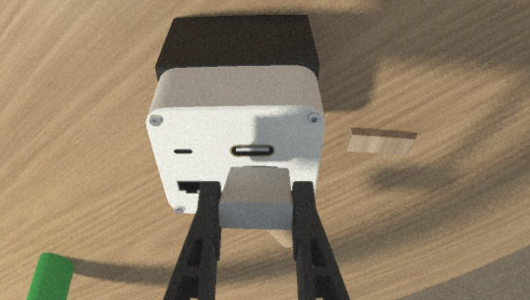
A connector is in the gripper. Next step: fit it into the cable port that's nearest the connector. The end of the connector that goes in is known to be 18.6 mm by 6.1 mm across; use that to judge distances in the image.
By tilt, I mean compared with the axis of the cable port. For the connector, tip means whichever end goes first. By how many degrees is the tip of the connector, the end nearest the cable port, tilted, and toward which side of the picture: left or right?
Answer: 2° to the right
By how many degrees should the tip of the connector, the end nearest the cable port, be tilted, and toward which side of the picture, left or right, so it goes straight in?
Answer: 2° to the left
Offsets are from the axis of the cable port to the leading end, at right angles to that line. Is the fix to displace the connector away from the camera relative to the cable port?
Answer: No
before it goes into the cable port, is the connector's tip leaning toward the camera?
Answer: no
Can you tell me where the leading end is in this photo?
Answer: (259, 172)
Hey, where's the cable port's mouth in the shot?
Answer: (252, 150)
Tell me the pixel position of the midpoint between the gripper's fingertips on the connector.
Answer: (256, 194)
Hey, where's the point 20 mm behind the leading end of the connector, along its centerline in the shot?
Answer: (258, 189)
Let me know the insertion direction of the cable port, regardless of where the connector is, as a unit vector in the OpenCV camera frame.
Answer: [0.00, -0.69, 0.72]
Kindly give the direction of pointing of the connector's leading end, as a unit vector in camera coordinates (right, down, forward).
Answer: [0.04, -0.26, 0.97]
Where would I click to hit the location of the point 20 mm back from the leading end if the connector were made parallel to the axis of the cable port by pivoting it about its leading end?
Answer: (260, 208)
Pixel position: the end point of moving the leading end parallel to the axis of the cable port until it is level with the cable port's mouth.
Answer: (259, 158)
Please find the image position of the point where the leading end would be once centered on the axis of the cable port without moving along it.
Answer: (252, 164)
